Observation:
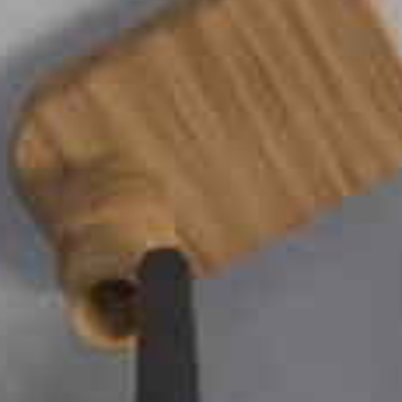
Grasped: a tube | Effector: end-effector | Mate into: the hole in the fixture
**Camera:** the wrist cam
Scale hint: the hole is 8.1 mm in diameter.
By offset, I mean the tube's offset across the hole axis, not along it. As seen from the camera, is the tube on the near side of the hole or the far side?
near
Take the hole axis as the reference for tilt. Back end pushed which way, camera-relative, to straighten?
Away from the camera.
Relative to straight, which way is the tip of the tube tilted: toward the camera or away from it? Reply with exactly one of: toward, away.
away
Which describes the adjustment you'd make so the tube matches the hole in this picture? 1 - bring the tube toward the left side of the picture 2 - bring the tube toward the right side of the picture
1
